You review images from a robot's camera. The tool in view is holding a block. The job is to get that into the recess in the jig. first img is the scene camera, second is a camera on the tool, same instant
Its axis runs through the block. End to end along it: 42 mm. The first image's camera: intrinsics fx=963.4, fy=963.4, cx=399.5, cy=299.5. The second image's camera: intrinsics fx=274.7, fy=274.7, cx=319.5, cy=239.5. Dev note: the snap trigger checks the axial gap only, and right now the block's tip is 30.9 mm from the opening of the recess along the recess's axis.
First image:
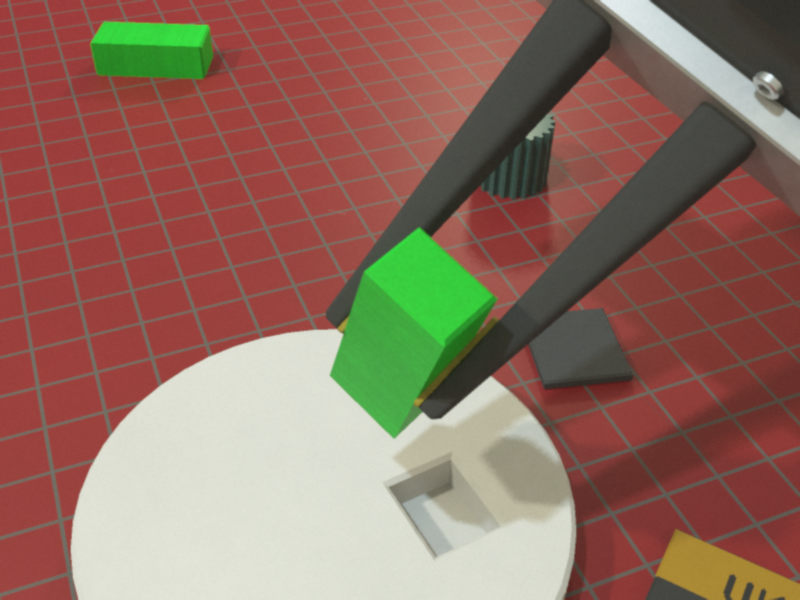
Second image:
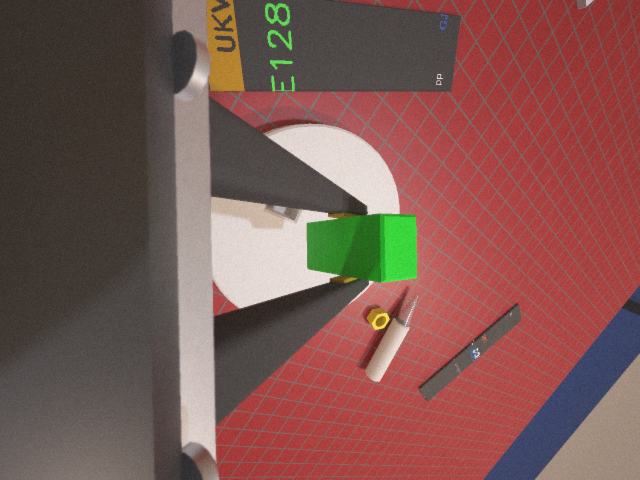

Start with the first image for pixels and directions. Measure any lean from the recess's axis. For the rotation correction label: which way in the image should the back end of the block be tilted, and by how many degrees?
Left, 11.5°
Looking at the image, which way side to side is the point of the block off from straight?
Left
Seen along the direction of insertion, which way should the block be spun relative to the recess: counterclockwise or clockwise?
It should be spun clockwise.
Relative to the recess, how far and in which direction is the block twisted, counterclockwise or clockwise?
It's twisted 19.7° counterclockwise.
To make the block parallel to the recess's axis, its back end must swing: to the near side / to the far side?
far side
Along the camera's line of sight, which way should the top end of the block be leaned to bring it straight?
Away from the camera
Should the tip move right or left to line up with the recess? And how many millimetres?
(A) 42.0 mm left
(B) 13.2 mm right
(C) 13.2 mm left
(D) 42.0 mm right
B
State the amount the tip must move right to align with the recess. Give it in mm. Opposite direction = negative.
+13.2
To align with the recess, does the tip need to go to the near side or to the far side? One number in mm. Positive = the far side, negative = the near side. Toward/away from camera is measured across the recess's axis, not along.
-3.9
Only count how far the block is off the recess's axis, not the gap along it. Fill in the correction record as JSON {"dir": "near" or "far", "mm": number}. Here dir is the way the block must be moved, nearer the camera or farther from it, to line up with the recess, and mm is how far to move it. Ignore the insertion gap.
{"dir": "near", "mm": 3.9}
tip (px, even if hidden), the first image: [384, 387]
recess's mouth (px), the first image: [443, 503]
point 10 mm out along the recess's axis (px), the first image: [446, 473]
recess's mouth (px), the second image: [289, 196]
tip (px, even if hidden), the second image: [320, 245]
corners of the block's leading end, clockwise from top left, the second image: [307, 225], [332, 225], [333, 264], [308, 266]
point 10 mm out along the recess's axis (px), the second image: [296, 200]
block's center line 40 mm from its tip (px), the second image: [397, 247]
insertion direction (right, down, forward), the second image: [-0.37, -0.35, 0.86]
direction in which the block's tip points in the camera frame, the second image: [-0.51, 0.01, 0.86]
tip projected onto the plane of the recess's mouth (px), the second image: [297, 222]
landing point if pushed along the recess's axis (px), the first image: [383, 485]
